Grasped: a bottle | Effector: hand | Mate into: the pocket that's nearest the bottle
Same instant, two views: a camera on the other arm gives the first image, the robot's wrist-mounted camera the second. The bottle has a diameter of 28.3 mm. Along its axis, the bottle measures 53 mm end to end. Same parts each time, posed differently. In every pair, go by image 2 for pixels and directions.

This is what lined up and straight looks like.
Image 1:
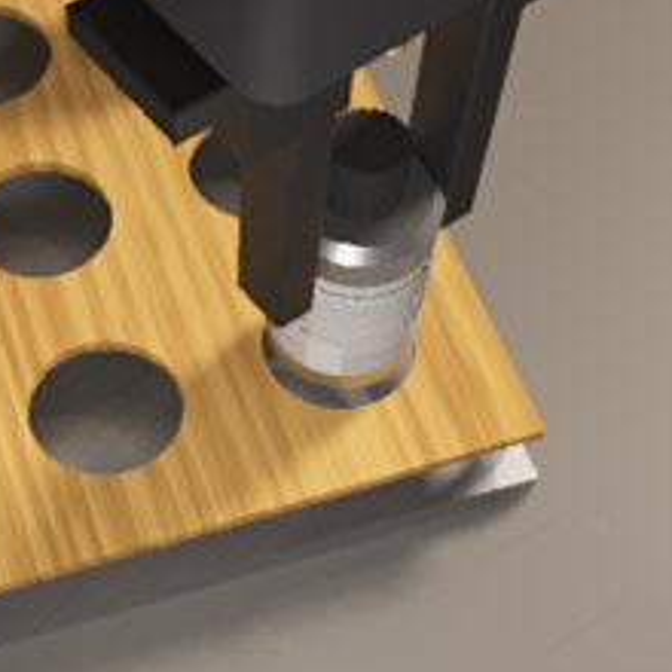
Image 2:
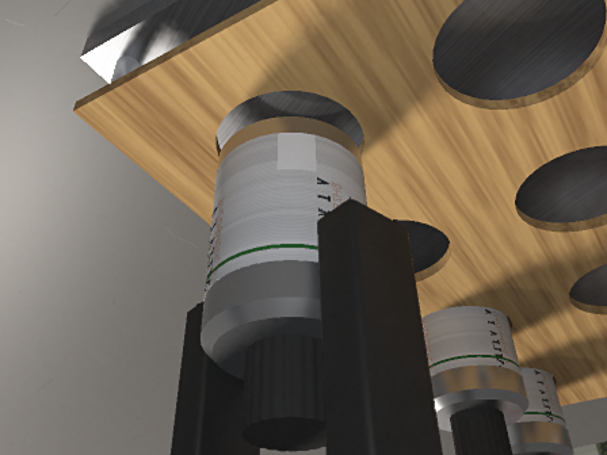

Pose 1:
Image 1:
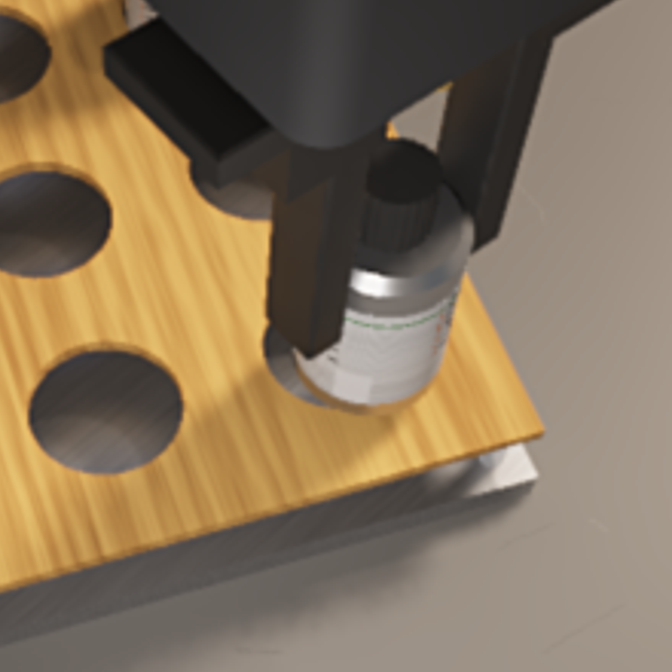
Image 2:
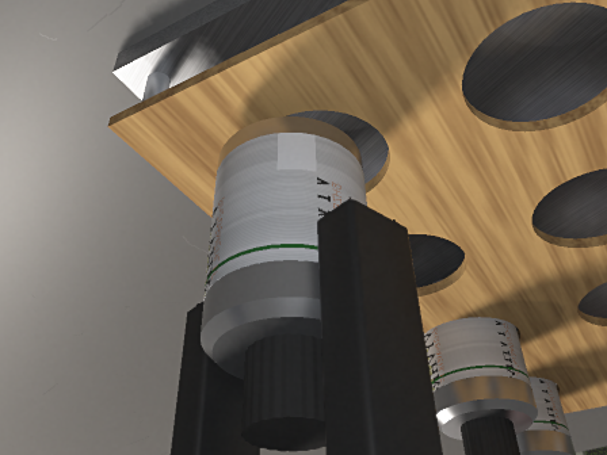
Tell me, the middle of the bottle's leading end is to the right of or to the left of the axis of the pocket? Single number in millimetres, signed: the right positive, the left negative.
-5.6
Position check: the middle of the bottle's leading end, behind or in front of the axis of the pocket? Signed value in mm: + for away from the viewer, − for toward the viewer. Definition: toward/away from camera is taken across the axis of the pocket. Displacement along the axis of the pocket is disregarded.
-5.0
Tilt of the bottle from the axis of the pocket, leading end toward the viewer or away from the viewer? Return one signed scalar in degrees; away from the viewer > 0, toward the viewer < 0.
0
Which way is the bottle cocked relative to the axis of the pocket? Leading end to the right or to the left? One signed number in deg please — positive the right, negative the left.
0
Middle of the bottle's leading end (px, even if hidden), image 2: [290, 160]

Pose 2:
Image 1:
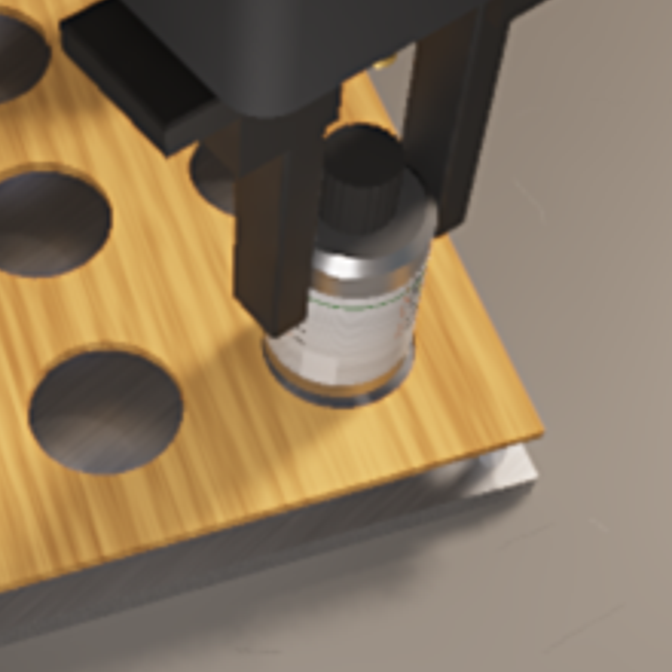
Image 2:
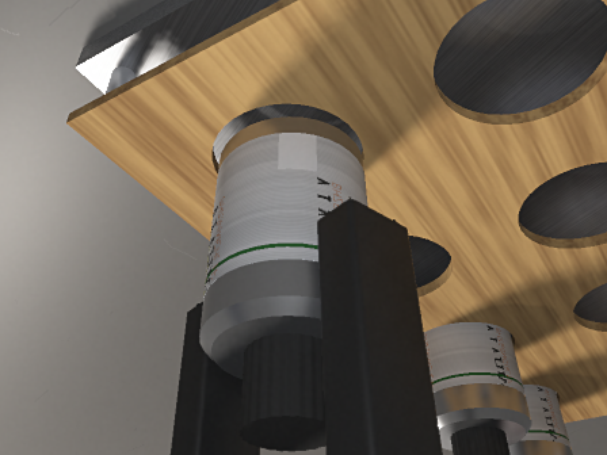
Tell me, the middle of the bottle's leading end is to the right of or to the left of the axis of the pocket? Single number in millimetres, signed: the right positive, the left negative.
0.7
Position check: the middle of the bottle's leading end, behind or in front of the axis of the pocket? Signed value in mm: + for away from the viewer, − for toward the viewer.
0.3
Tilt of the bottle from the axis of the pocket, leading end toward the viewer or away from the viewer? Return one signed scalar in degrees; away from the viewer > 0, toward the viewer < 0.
0
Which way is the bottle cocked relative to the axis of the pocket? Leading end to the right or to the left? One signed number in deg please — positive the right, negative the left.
0
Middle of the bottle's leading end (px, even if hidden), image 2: [291, 161]
